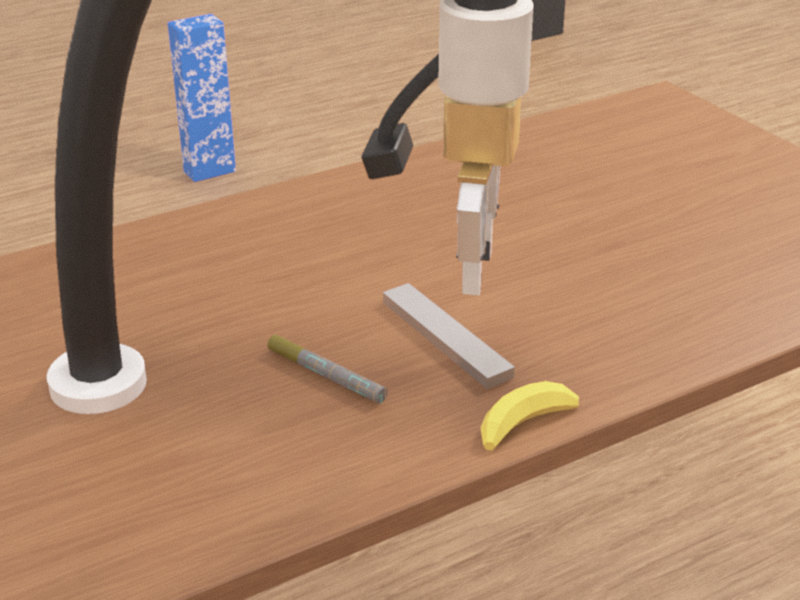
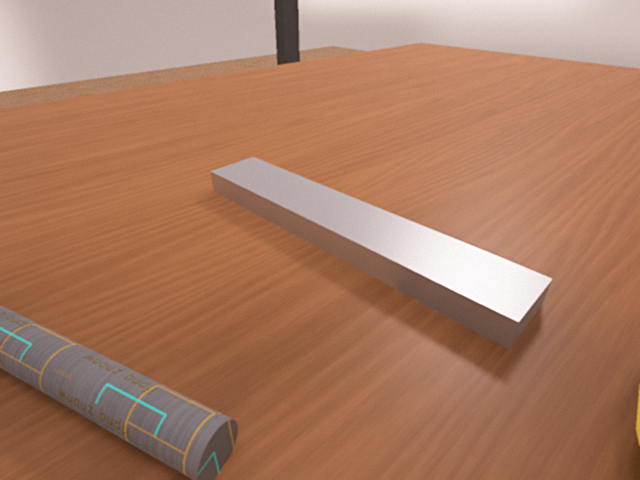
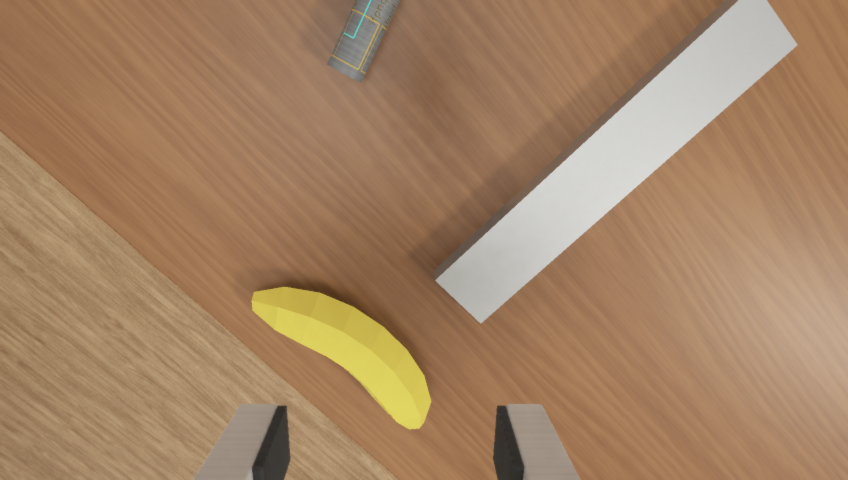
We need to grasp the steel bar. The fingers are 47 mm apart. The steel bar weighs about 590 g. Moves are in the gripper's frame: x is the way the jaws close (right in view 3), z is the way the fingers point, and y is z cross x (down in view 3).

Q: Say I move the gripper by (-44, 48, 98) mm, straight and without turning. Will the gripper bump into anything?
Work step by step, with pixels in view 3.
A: Path of the gripper's tip: (392, 432) to (301, 376)
Height above the table: 136 mm to 38 mm
Nothing is in the way.
Answer: No.
